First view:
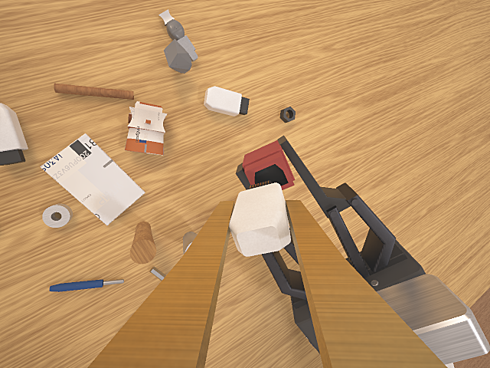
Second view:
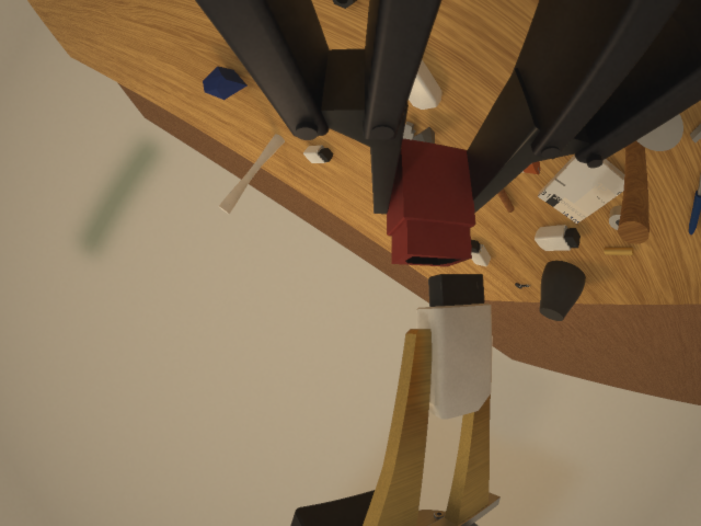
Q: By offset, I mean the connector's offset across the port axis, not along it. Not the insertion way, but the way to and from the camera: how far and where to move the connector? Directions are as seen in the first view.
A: 6 mm closer to the camera
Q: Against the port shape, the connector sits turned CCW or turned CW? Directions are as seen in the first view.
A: CW
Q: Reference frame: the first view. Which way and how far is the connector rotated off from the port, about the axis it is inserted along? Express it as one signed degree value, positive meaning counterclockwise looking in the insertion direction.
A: -7°
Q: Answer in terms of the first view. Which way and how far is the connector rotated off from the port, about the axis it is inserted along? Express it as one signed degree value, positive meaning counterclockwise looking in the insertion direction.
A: -7°
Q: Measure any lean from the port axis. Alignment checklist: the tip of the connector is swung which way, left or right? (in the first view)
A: right
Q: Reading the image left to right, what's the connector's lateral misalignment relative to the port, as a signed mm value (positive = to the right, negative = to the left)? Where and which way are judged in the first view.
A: -4 mm
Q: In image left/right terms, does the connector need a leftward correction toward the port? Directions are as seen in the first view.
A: No
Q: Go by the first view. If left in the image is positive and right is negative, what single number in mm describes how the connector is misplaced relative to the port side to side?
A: +4 mm
